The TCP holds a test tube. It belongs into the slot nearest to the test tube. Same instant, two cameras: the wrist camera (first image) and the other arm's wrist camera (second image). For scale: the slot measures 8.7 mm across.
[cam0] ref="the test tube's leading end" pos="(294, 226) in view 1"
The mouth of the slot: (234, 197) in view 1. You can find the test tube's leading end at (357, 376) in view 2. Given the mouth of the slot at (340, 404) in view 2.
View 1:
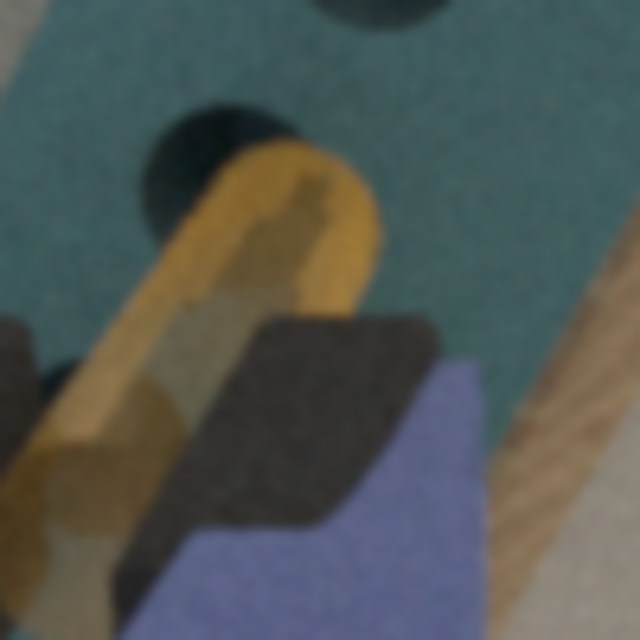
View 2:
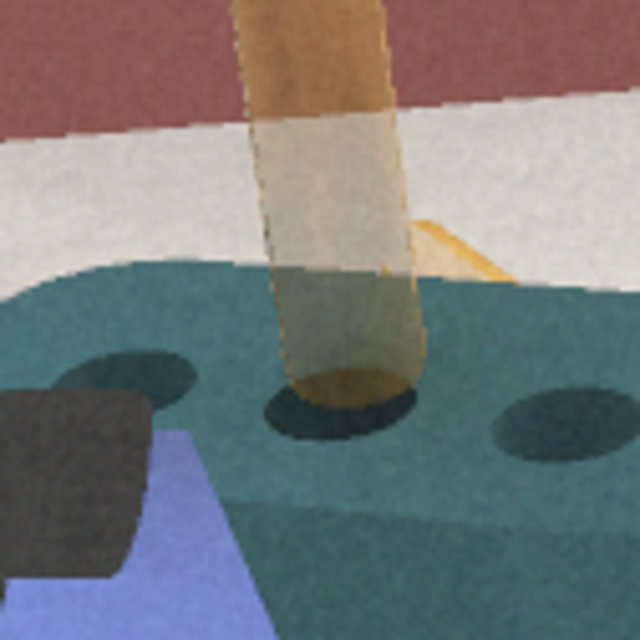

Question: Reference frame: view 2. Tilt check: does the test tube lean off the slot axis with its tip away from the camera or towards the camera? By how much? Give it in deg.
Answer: 0 degrees
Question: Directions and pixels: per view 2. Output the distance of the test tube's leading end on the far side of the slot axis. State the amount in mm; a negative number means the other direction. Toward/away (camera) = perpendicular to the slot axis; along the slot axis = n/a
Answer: 2.7
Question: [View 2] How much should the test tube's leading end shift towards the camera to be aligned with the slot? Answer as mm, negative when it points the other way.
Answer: 2.7
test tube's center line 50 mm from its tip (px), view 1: (98, 545)
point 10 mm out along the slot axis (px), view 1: (200, 247)
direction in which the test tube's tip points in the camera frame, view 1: [-0.01, -0.33, 0.94]
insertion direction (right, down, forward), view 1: [-0.01, -0.33, 0.94]
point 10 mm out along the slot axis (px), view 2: (317, 241)
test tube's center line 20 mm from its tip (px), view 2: (312, 45)
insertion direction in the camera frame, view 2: [0.13, 0.84, 0.53]
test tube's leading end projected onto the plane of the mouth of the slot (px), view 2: (357, 379)
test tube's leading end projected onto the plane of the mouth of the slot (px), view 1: (294, 226)
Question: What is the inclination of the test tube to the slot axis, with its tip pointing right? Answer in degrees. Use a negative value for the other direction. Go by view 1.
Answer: 0
